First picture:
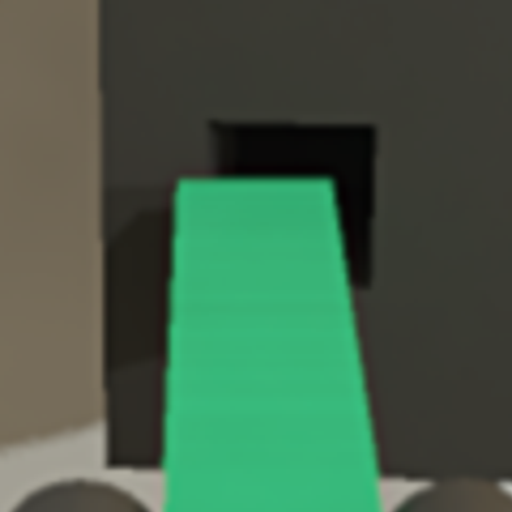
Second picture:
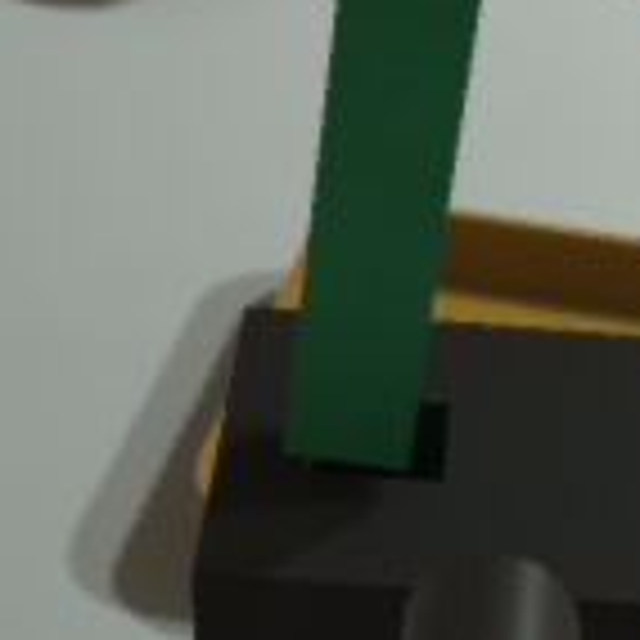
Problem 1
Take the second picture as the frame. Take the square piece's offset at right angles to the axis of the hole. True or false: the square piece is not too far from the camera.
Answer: True
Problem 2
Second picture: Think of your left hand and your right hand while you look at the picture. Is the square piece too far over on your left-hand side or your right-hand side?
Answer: It's too far over on the left-hand side.
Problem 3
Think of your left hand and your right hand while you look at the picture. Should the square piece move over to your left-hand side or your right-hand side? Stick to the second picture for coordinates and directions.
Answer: It should move over to the right-hand side.
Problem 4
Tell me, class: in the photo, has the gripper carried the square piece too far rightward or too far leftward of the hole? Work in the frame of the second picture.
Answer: It has carried it too far leftward.
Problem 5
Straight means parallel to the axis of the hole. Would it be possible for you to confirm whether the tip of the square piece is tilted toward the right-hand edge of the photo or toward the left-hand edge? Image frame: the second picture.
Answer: It is tilted toward the left-hand edge.
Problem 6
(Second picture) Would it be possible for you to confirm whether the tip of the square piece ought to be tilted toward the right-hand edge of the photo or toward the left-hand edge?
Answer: It ought to be tilted toward the right-hand edge.
